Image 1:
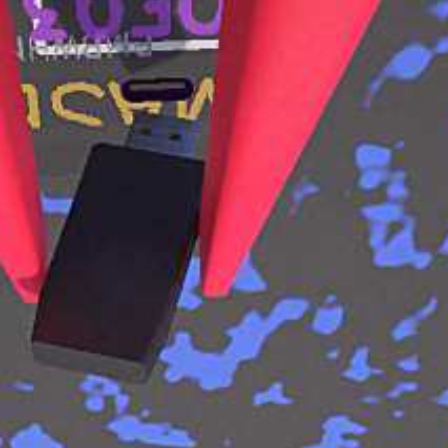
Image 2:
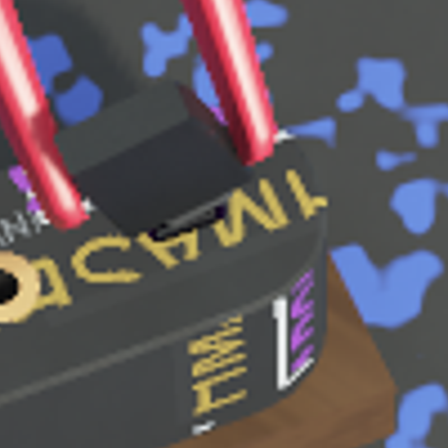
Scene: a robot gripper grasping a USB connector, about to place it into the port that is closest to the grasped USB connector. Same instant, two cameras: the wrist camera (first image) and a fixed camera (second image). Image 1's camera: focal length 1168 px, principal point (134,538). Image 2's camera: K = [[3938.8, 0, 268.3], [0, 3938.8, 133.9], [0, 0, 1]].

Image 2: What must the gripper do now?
Tilt the USB connector's tail end 12° to the right and 17° away from the viewer, pivoting on its tip. Move the USB connector 1 mm to the left and 1 mm away from the viewer. Then guide it straight in.
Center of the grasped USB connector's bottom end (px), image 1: (167,121)
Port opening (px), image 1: (157,90)
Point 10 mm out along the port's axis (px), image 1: (160,139)
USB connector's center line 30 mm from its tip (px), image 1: (101,323)
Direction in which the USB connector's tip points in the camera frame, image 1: [0.26, -0.89, 0.38]
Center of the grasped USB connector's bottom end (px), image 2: (198,203)
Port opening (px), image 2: (185,220)
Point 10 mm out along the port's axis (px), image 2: (182,171)
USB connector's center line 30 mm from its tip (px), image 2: (133,139)
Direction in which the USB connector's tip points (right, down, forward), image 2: [0.20, 0.23, 0.95]
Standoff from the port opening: 5 mm
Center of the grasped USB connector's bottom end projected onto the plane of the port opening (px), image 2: (199,225)
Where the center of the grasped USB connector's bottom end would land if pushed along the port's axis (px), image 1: (166,98)
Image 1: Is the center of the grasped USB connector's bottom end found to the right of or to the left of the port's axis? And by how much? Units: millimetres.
Right, 1 mm
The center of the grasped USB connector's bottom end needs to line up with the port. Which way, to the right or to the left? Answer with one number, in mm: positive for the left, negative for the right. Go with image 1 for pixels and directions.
1
